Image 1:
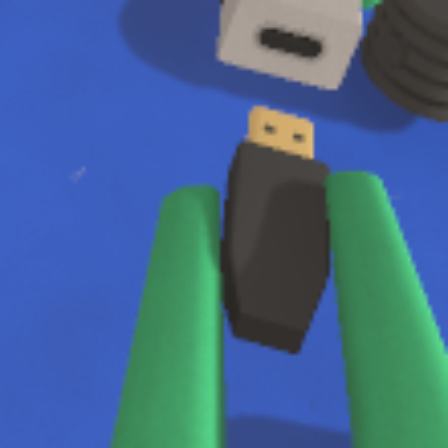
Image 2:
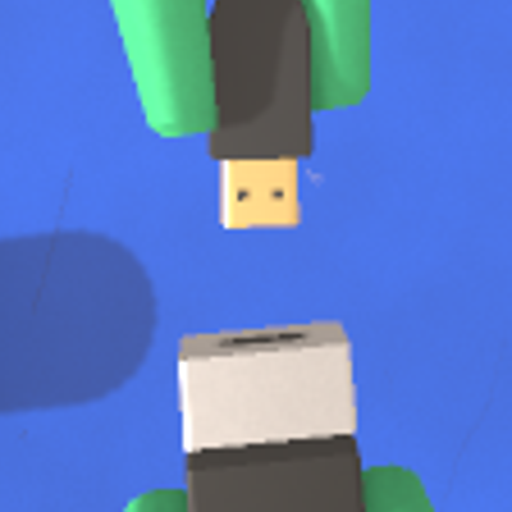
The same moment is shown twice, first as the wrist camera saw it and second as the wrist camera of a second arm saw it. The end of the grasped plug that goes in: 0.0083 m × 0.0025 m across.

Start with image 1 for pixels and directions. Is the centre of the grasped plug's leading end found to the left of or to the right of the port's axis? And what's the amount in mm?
left, 1 mm
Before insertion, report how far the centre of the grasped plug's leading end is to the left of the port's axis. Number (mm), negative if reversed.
1
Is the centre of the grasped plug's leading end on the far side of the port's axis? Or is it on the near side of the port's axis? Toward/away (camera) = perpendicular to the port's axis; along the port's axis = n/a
far side
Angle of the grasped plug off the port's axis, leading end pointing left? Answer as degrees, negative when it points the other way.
-4
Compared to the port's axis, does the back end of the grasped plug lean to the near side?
yes
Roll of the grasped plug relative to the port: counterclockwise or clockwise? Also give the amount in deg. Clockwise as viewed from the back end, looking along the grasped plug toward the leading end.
counterclockwise, 2 degrees
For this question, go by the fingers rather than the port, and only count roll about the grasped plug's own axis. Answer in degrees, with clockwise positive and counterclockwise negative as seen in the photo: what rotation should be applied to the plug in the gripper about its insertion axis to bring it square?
-19°
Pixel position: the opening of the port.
(290, 42)
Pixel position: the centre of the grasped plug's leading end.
(281, 119)
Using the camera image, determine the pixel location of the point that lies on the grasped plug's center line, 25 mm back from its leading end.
(270, 313)
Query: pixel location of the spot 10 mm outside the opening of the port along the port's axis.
(292, 104)
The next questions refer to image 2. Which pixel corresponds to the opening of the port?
(262, 339)
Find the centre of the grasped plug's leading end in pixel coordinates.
(260, 225)
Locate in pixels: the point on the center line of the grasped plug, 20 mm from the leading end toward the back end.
(257, 34)
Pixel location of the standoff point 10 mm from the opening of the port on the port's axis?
(254, 236)
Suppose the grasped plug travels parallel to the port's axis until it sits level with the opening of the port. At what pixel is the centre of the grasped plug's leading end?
(269, 335)
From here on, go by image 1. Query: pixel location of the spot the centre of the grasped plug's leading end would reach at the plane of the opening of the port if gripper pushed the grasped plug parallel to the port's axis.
(280, 52)
